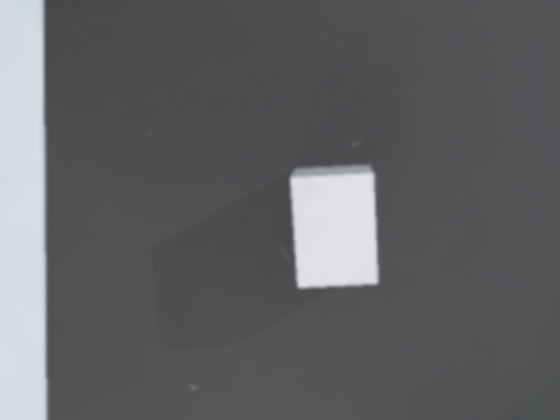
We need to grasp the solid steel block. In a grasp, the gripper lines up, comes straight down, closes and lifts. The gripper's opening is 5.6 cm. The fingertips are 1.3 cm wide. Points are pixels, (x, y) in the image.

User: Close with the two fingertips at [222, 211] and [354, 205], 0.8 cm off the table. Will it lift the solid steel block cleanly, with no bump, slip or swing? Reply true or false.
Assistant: false
